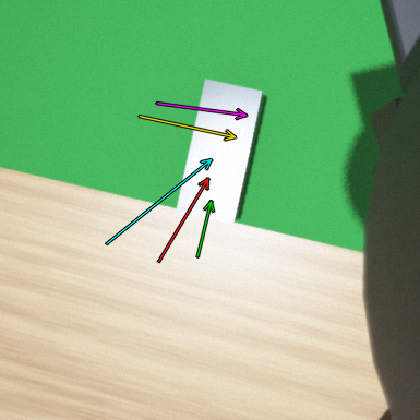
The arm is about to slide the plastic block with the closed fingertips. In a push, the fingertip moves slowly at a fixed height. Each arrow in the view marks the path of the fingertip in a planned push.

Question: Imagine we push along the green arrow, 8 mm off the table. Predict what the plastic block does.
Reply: It slides along with almost no turn.
